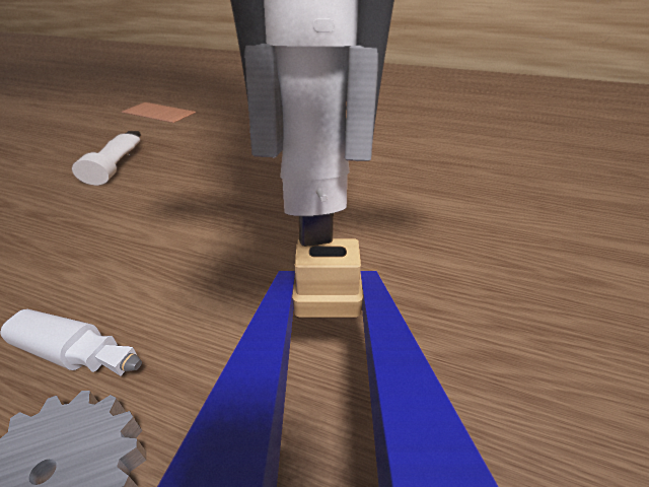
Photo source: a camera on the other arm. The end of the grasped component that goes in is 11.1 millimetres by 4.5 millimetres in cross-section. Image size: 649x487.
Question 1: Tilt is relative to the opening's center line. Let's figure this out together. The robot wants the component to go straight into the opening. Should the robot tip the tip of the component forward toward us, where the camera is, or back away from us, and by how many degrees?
Back away from us, 9 degrees.
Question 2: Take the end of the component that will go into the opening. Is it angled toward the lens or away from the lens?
Toward the lens
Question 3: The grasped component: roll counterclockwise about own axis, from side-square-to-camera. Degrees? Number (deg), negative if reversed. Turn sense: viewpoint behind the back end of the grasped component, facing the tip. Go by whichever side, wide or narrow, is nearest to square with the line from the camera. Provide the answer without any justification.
13
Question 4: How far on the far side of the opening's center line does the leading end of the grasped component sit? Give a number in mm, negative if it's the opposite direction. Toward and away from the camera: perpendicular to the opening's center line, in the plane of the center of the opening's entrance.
4
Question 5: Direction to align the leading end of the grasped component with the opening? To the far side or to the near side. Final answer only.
near side
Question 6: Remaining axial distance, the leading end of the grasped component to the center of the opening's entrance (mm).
1 mm
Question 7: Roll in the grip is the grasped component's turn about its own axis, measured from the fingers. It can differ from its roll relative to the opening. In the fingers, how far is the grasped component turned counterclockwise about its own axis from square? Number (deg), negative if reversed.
21
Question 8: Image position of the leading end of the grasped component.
(316, 241)
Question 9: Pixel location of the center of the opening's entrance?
(327, 251)
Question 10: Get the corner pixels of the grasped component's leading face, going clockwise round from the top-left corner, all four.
(299, 240), (329, 236), (333, 242), (302, 246)
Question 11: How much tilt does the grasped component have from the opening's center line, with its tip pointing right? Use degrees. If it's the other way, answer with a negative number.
-1
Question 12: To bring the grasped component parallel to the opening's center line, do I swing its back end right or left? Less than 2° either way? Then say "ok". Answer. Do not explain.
ok
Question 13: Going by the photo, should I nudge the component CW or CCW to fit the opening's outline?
Nudge it 15° CW.
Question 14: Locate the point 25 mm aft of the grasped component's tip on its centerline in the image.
(315, 168)
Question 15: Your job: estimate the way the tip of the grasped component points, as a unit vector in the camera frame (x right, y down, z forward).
[-0.01, 0.86, 0.51]
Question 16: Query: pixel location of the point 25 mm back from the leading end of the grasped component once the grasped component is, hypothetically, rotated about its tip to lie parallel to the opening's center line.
(314, 174)
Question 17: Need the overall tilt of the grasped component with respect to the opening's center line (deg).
9
